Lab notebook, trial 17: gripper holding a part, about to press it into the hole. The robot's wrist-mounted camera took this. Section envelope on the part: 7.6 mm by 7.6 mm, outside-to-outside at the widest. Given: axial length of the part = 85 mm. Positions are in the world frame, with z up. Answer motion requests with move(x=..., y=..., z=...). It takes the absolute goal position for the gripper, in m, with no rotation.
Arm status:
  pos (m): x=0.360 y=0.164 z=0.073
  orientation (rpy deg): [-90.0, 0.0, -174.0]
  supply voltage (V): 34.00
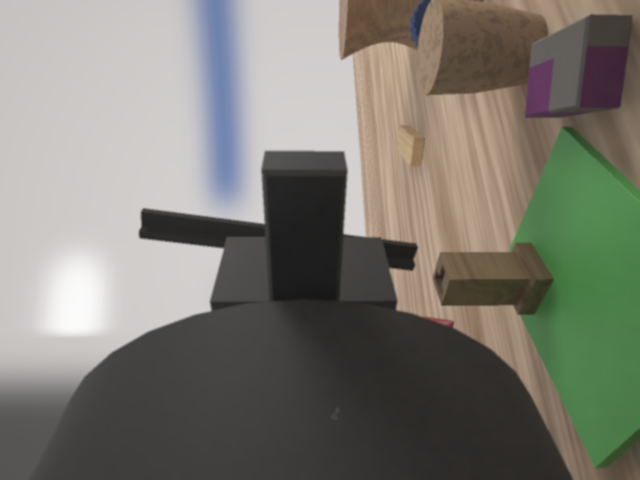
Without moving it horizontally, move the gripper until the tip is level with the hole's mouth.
move(x=0.360, y=0.164, z=0.067)
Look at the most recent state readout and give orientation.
[-90.0, 0.0, -174.0]
